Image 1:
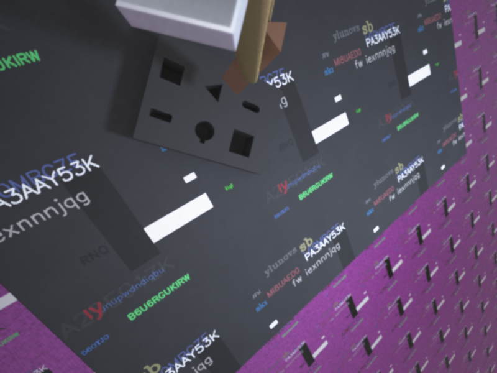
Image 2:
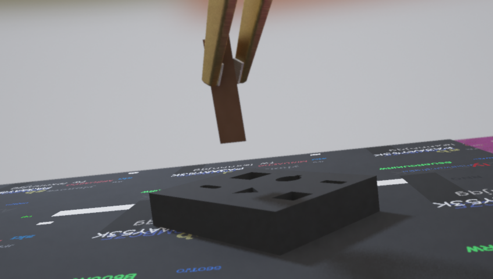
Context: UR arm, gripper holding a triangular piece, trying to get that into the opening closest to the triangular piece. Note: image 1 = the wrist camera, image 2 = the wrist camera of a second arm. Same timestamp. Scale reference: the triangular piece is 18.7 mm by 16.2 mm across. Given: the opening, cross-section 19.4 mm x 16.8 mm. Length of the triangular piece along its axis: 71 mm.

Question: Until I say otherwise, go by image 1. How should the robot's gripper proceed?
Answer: Swing the triangular piece's back end 5° down in the image, pivoting on its tip. Move the triangular piece 6.5 mm left and 2.2 mm up in the image. Then push it straight in.
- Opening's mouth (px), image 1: x=215, y=90
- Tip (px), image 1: x=233, y=83
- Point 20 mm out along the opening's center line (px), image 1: x=221, y=84
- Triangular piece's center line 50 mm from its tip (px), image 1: x=259, y=52
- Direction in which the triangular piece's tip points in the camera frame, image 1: [-0.44, -0.02, 0.90]
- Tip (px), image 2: x=235, y=140
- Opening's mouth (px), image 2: x=247, y=190
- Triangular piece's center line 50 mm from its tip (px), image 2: x=223, y=68
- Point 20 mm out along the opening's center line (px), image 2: x=244, y=162
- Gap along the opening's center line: 34.6 mm
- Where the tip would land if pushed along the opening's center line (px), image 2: x=241, y=190
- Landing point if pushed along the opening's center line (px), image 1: x=221, y=94
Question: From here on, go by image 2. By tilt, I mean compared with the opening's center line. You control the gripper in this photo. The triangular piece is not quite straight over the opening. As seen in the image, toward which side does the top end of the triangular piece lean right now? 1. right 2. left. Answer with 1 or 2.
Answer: 2
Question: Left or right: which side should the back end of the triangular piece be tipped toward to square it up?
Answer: Right
